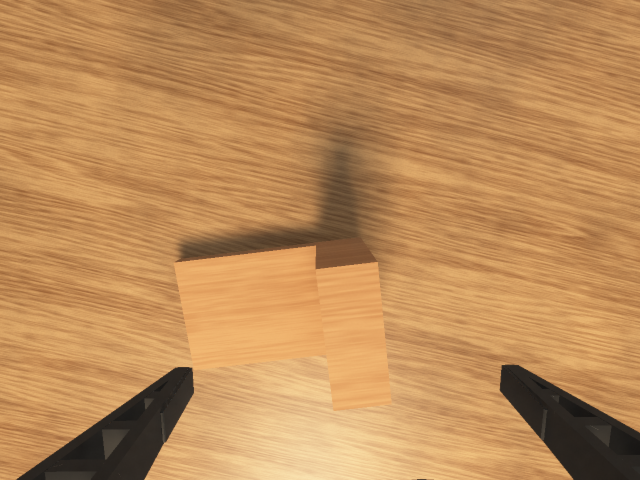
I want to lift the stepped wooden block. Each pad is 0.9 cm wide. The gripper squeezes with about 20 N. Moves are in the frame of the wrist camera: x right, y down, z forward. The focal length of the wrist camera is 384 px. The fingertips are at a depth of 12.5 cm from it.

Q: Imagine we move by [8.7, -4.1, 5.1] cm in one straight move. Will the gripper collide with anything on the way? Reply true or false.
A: true

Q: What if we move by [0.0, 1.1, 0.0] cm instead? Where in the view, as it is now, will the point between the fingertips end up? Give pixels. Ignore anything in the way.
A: [347, 413]

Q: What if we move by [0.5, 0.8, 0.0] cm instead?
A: [363, 402]
